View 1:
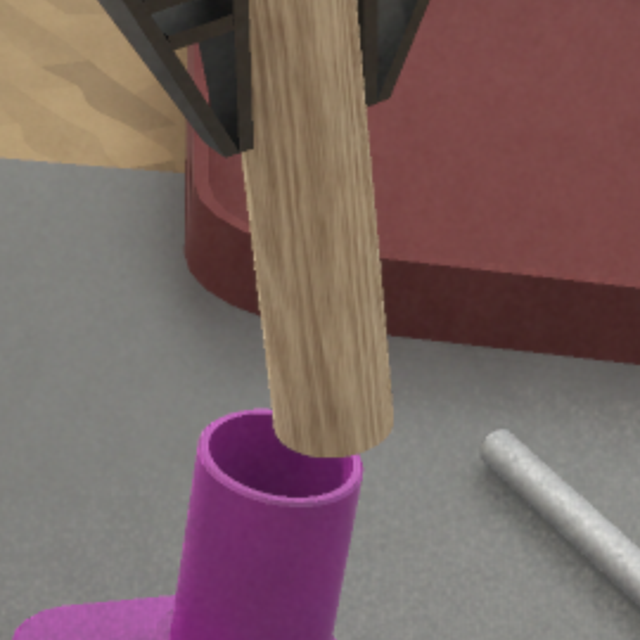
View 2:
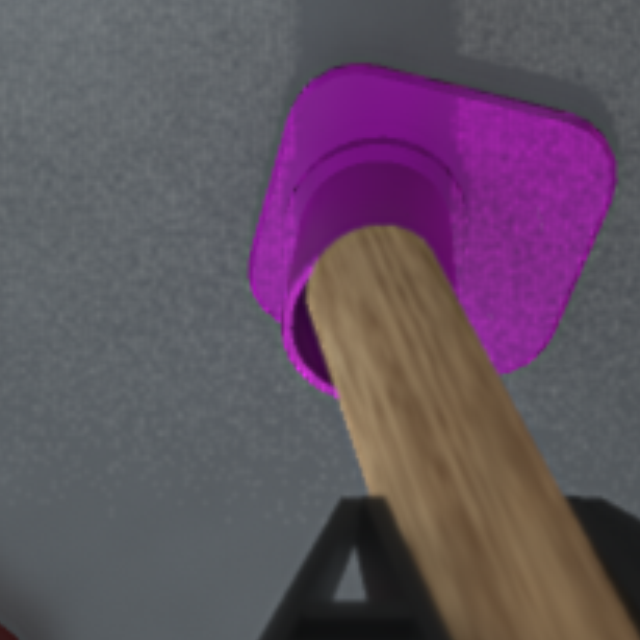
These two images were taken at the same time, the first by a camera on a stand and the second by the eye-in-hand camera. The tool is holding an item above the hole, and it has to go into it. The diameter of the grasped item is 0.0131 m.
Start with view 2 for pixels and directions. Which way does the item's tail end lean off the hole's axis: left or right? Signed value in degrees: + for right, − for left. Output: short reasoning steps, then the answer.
Tip at [372, 286]
50 mm back along its center line: [515, 622]
If it were straight, that would be at [357, 561]
The difference has a component of 165.0 px right
At about 15.42 px/mm, that's 165.0 / 15.42 = 10.7 mm
Its tail end leans asin(10.7 / 50) = 12° that way, so its tip points left
Final answer: 12
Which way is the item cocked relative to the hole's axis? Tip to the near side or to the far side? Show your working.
Tip at [372, 286]
50 mm back along its center line: [515, 622]
If it were straight, that would be at [357, 561]
The difference has a component of 62.2 px to the far side
At about 12.36 px/mm, that's 62.2 / 12.36 = 5.0 mm
Its tail end leans asin(5.0 / 50) = 6° that way, so its tip points to the near side
Final answer: Near side
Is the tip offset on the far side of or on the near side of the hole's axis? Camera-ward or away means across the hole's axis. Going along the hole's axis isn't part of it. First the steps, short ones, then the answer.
View 2: tip at [372, 286], hole at [368, 324]
View 1: tip at [333, 422], hole at [280, 454]
Let g be the gap along the axis, d the offset away from view 2's camera, and s the offset to the right in view 2
s ≈ 0.2 mm
In view 2 it looks -3.7 mm out along the axis: 0.39 g + 0.92 d = -3.7
In view 1 it looks 4.5 mm out along the axis: 0.83 g + 0.42 d - 0.36 s = 4.5
Solving: g = 9.6 mm, d = -8.1 mm
Final answer: Near side
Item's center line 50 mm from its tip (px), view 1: [290, 10]
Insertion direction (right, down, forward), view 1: [-0.08, 0.90, 0.42]
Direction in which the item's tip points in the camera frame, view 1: [0.16, 0.89, 0.43]
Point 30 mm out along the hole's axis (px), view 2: [360, 456]
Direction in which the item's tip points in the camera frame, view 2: [0.00, -0.59, 0.81]
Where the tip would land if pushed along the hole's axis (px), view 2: [374, 253]
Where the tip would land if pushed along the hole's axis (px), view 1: [320, 493]
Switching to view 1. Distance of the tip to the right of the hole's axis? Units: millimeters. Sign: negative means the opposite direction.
5.2
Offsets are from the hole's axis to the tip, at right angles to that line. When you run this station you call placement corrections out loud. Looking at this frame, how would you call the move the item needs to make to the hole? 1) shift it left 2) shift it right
1
